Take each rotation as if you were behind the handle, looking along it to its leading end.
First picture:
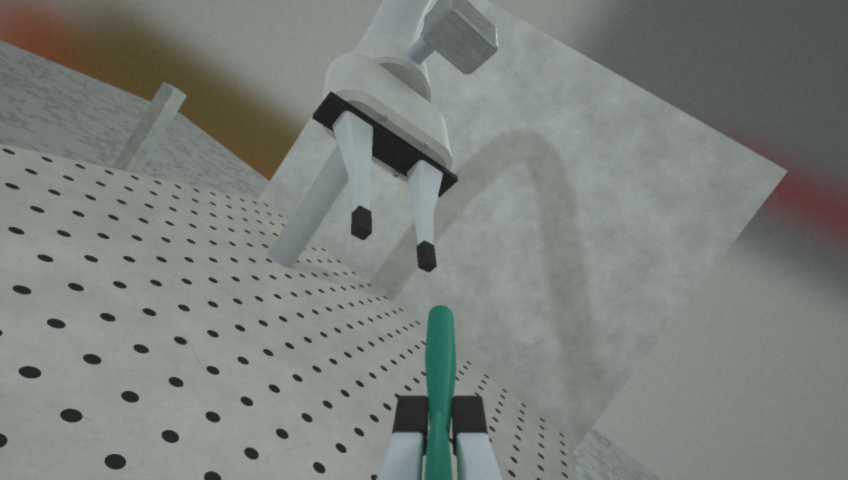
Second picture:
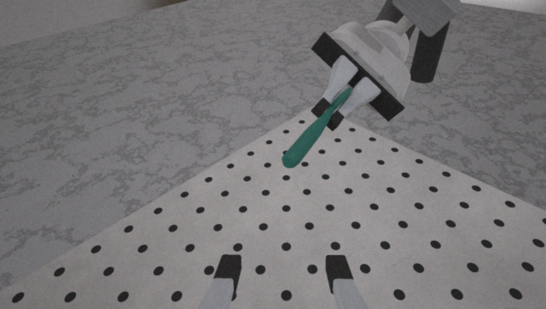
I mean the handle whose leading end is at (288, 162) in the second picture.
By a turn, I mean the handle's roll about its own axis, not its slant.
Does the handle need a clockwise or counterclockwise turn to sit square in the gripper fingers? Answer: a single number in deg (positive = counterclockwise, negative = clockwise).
-2.7
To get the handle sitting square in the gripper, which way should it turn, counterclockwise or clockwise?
Clockwise
